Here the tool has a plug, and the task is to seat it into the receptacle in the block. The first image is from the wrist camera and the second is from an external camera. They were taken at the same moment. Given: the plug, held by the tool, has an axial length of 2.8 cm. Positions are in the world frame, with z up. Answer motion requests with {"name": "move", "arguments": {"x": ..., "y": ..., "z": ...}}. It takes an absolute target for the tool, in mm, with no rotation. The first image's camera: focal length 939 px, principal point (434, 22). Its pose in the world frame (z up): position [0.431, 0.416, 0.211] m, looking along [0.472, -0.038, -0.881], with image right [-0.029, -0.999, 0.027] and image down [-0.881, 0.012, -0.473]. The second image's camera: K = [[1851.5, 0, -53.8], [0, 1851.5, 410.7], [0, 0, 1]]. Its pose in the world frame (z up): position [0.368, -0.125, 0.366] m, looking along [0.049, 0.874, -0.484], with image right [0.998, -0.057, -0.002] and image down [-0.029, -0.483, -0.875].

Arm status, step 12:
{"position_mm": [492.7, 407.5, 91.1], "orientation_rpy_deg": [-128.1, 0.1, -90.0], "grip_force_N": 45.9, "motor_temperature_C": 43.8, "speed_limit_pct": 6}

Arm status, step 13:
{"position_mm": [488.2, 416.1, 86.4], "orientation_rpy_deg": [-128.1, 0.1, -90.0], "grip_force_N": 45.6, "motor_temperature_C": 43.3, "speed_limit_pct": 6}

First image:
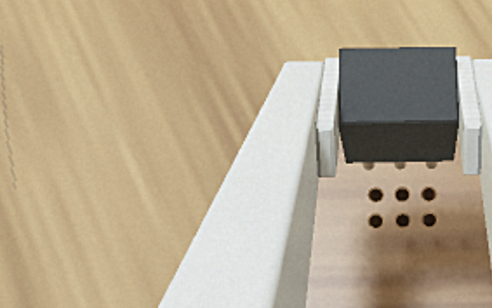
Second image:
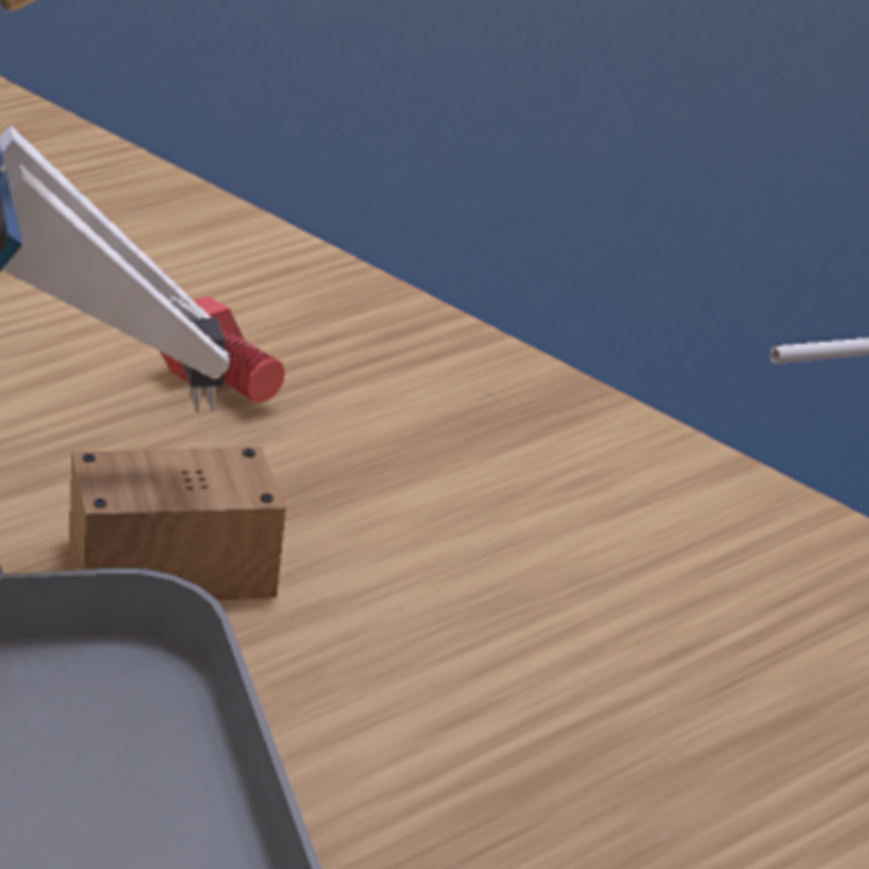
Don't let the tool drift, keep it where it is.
{"name": "move", "arguments": {"x": 488.2, "y": 416.1, "z": 86.4}}
